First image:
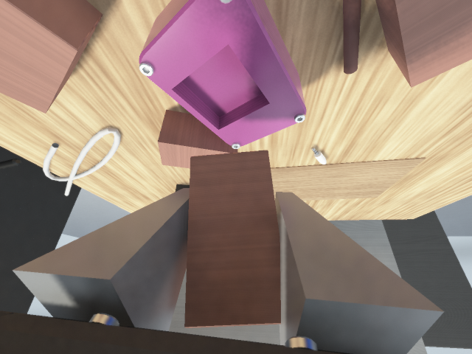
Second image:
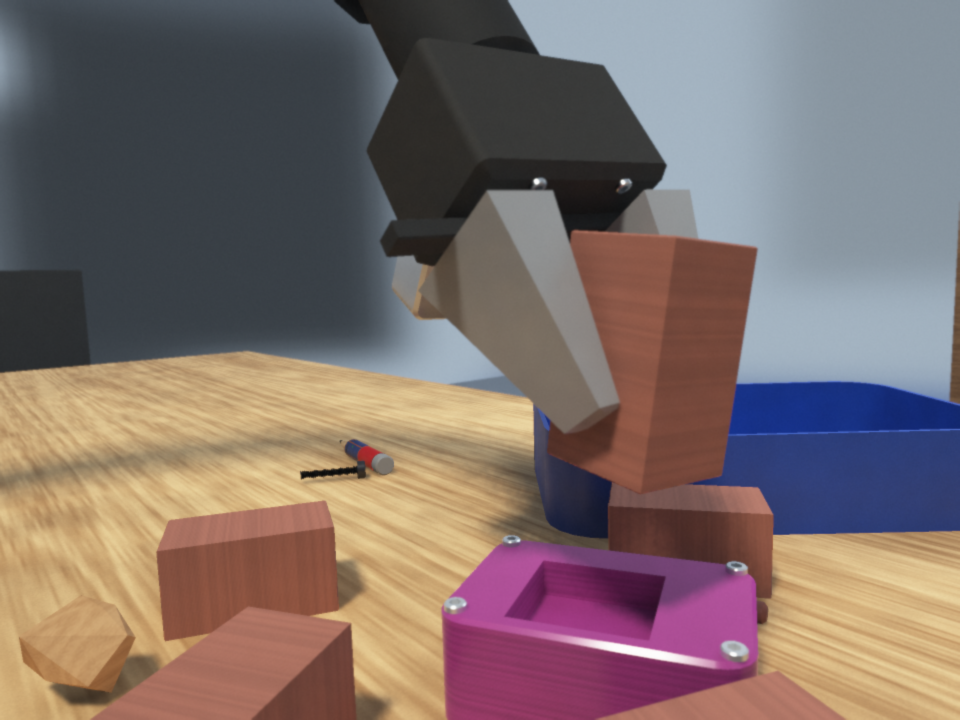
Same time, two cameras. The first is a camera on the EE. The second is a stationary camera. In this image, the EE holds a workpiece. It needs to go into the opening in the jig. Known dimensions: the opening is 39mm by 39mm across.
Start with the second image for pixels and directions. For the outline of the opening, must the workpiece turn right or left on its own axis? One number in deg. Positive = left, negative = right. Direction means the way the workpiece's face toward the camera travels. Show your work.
Across its tip, its midline runs from x=589, y=447 to x=681, y=484
Matched to the opening, that would run from x=574, y=453 to x=694, y=477
So it's rolled about 32° left
Answer: -32
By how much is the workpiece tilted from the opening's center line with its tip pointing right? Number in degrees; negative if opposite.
-7
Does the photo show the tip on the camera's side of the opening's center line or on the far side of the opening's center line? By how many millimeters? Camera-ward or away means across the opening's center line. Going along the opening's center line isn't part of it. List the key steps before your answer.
The second image: tip at x=632, y=465, opening at x=589, y=595
The first image: tip at x=232, y=168, opening at x=222, y=96
Let g be the gap along the axis, d the offset away from the second image's camera, and s the offset to the right in the second image
s ≈ 12.2 mm
In the second image it looks 34.4 mm out along the axis: 0.9 g + 0.44 d - 0.01 s = 34.4
In the first image it looks 33.3 mm out along the axis: 0.64 g - 0.62 d + 0.46 s = 33.3
Solving: g = 40.0 mm, d = -3.4 mm
Answer: Camera's side, 3.4 mm
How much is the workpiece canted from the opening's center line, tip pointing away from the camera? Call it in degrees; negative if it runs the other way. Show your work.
If it were straight, the workpiece would be seen about 74° from end-on
It's seen about 73° from end-on
Its rear end leans 74 - 73 = 1° towards the camera, so its tip points away from the camera
Answer: 1
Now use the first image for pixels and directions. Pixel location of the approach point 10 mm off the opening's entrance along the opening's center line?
x=221, y=109
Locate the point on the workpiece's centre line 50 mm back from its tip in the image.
x=238, y=278
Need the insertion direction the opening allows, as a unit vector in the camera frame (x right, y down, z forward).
[0.02, -0.88, 0.47]
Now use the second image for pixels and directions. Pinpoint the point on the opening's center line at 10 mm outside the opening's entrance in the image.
x=589, y=562
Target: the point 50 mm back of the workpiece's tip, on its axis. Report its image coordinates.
x=657, y=283
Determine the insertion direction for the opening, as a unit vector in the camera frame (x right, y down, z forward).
[0.03, 0.99, 0.12]
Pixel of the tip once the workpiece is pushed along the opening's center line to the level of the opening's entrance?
x=633, y=603
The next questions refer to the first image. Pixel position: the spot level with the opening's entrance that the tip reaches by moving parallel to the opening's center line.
x=234, y=111
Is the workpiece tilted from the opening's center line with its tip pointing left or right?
Left
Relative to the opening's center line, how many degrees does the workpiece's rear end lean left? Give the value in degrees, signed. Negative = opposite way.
-5
